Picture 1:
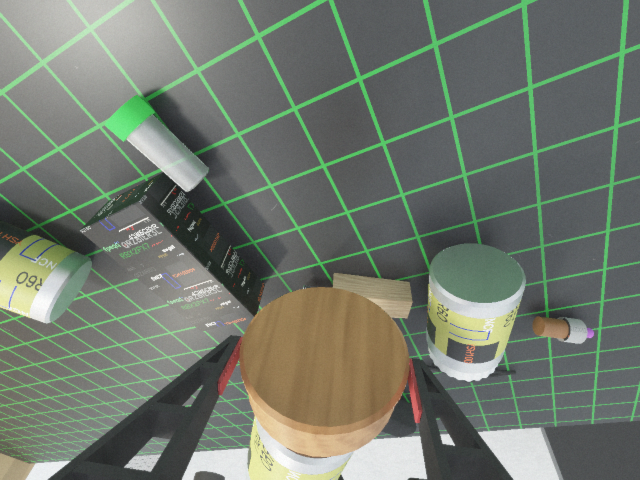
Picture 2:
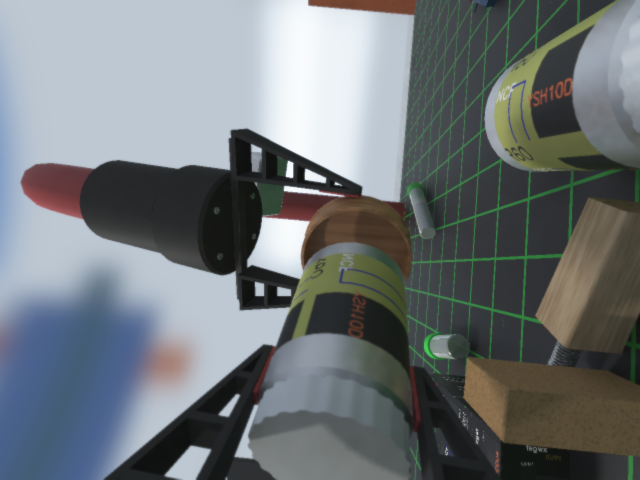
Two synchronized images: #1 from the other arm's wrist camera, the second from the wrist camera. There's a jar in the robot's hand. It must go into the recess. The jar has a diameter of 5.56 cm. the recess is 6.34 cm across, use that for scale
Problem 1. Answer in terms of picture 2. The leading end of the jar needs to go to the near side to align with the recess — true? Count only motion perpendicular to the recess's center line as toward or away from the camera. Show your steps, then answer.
Picture 2: leading end at (352, 283), recess at (355, 260)
Picture 1: leading end at (314, 401), recess at (322, 375)
Let g be the gap along the axis, d the offset away from picture 2's camera, and s the offset to the right in picture 2
s ≈ -0.4 mm
In picture 2 it looks 12.6 mm out along the axis: 0.43 g + 0.9 d = 12.6
In picture 1 it looks 12.1 mm out along the axis: 0.52 g - 0.05 d - 0.85 s = 12.1
Solving: g = 22.9 mm, d = 3.1 mm
So: yes
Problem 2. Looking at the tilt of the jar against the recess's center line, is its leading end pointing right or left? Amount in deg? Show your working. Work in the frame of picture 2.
Leading end at (352, 283)
50 mm back along its center line: (341, 357)
If it were straight, that would be at (347, 343)
The difference has a component of 5.1 px left
At about 2.41 px/mm, that's 5.1 / 2.41 = 2.1 mm
Its tail end leans asin(2.1 / 50) = 2° that way, so its leading end points right
So: right, 2°
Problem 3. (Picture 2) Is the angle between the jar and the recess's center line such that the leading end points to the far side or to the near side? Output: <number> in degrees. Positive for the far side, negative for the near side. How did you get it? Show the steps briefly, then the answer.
Leading end at (352, 283)
50 mm back along its center line: (341, 357)
If it were straight, that would be at (347, 343)
The difference has a component of 15.7 px to the far side
At about 1.93 px/mm, that's 15.7 / 1.93 = 8.1 mm
Its tail end leans asin(8.1 / 50) = 9° that way, so its leading end points to the near side
So: -9
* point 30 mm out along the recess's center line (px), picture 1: (319, 408)
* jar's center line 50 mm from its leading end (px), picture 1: (297, 446)
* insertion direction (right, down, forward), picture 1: [0.04, -0.80, -0.60]
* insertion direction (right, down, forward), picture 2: [0.13, -0.37, 0.92]
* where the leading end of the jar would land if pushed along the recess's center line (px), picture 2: (354, 265)
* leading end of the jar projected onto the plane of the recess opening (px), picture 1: (315, 375)
